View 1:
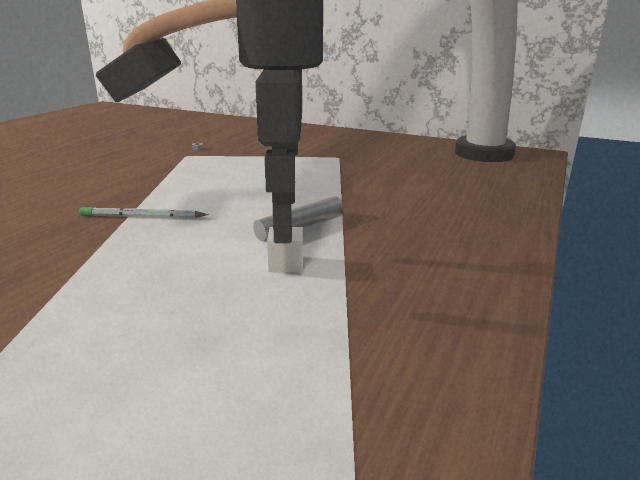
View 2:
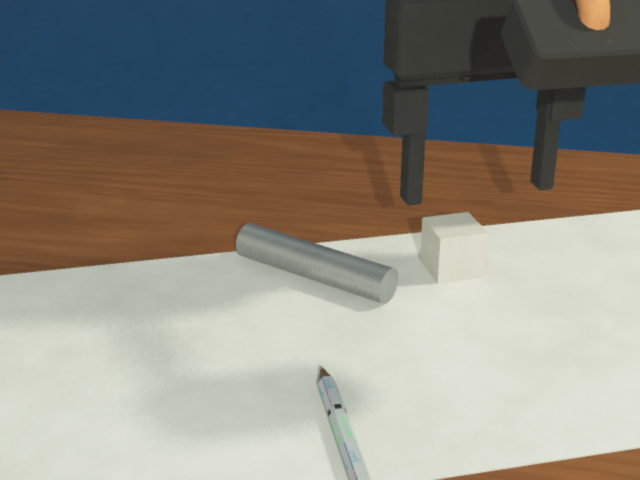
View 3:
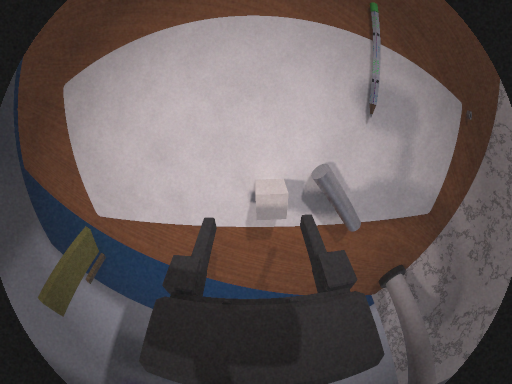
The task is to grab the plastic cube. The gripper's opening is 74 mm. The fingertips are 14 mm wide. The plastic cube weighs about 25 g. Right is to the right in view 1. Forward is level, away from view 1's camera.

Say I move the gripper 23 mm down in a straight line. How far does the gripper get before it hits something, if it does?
All the way
